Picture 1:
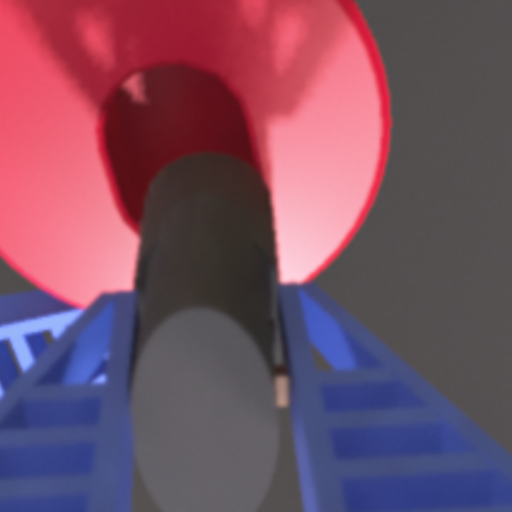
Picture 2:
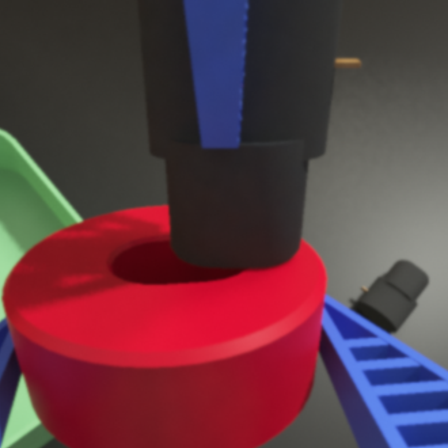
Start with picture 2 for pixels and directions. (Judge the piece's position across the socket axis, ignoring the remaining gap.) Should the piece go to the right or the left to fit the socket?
It should go to the left.

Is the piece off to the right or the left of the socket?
It's off to the right.

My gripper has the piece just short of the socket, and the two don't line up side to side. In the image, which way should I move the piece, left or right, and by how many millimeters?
Left, 8.9 mm

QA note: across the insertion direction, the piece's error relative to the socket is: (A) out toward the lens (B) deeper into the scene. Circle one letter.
B

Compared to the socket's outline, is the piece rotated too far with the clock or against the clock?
with

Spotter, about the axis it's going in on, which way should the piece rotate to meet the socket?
Counterclockwise

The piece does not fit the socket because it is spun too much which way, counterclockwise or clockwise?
clockwise
